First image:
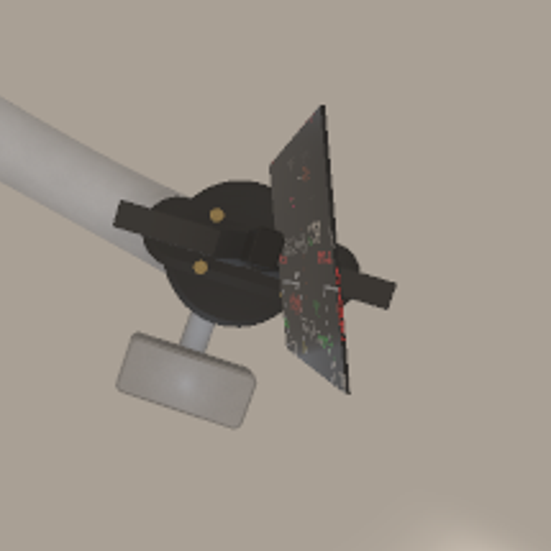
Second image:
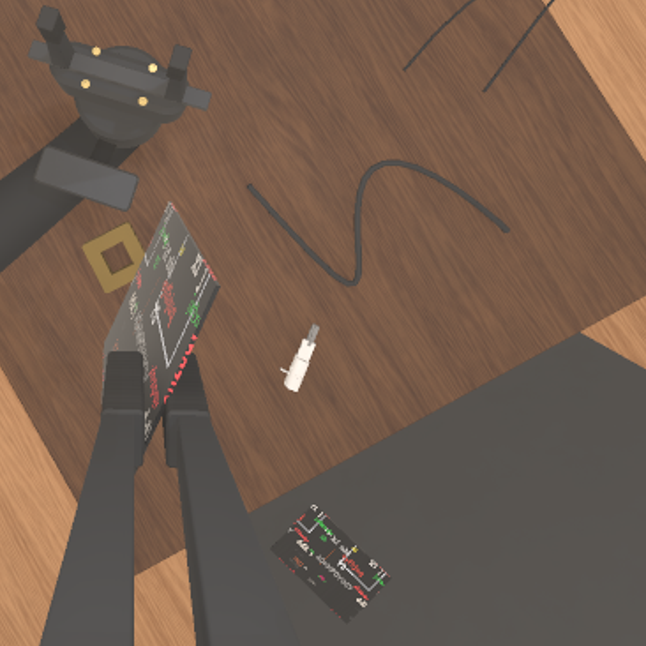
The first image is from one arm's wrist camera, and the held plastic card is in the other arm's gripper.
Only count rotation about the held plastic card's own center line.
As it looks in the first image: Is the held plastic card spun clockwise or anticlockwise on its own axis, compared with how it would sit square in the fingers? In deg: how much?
24° anticlockwise
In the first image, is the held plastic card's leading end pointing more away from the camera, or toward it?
toward
